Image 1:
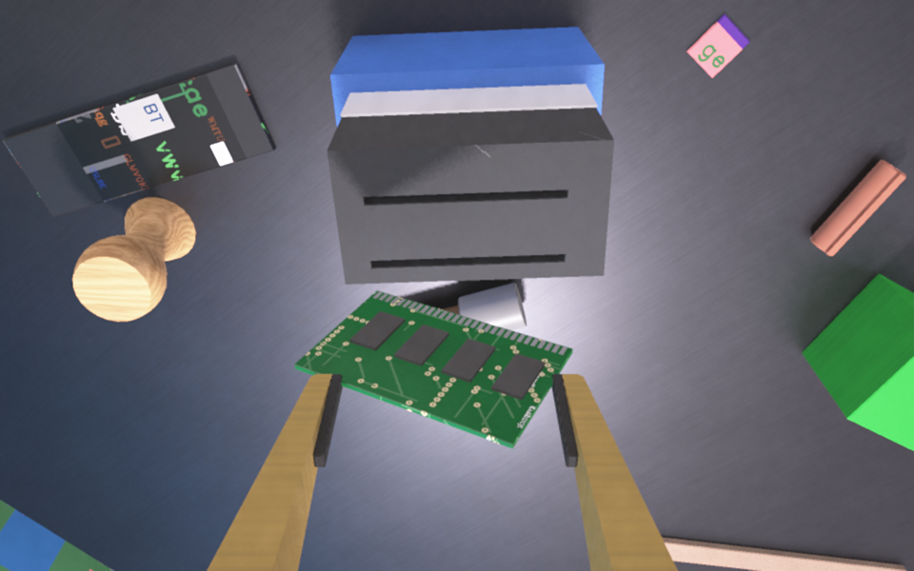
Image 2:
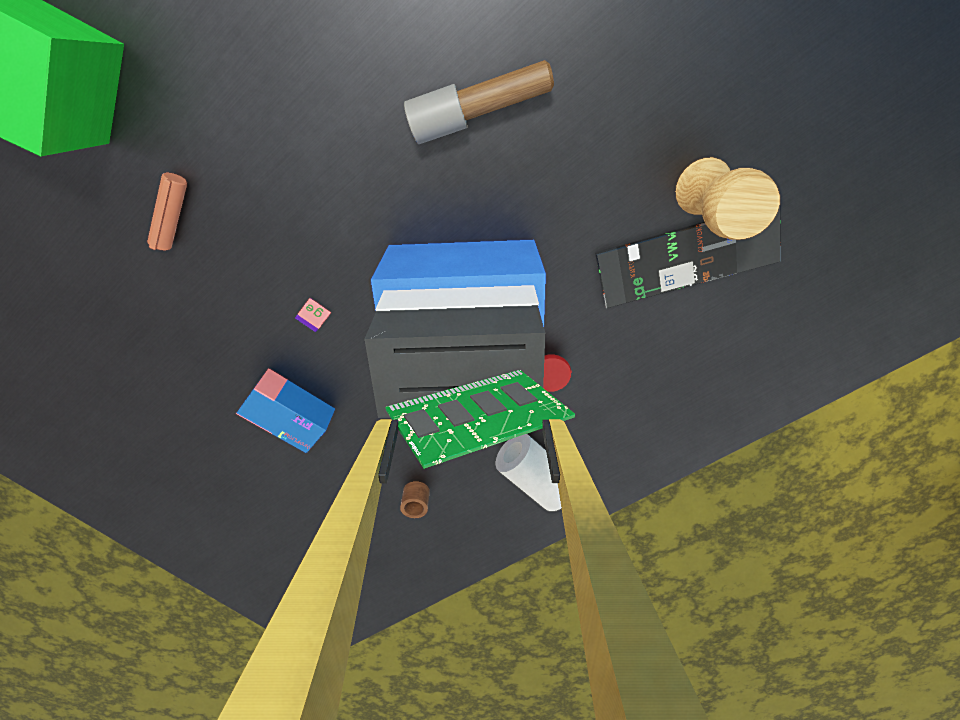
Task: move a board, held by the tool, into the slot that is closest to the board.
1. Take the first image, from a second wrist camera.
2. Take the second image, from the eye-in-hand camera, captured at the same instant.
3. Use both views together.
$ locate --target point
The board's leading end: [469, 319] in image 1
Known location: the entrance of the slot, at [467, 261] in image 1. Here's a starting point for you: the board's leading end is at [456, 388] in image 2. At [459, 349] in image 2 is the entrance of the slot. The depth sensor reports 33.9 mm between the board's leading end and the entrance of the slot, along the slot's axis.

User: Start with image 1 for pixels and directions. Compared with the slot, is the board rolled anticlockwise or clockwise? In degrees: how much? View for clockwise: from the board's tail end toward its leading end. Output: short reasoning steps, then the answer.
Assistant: Across its leading end, its midline runs from [380, 293] to [569, 349]
Matched to the slot, that would run from [380, 296] to [569, 346]
So it's rolled about 2° clockwise
Final answer: 2 deg clockwise
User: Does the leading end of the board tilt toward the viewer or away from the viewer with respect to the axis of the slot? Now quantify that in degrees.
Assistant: 1 deg toward
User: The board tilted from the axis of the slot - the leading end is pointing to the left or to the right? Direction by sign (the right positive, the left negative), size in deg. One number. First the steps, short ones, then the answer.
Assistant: Leading end at [469, 319]
30 mm back along its center line: [415, 381]
If it were straight, that would be at [471, 387]
The difference has a component of 56.2 px to the left
At about 4.02 px/mm, that's 56.2 / 4.02 = 14.0 mm
Its tail end leans asin(14.0 / 30) = 28° that way, so its leading end points to the right
Final answer: 28
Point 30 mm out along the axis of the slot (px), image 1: [469, 312]
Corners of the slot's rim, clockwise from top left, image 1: [370, 261], [564, 254], [564, 261], [371, 268]
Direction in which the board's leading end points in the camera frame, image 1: [0.47, -0.49, 0.74]
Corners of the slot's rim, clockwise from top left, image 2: [393, 348], [525, 344], [525, 349], [394, 353]
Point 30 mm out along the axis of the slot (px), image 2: [457, 383]
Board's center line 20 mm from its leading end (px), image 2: [479, 412]
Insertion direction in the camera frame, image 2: [0.00, -0.50, 0.87]
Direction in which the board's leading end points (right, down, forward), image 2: [-0.47, -0.41, 0.78]
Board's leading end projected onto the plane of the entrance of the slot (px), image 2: [459, 349]
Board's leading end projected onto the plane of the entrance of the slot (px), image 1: [467, 261]
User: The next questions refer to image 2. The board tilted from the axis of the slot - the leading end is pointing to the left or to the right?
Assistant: Left
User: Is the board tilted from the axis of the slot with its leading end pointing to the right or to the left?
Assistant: Left
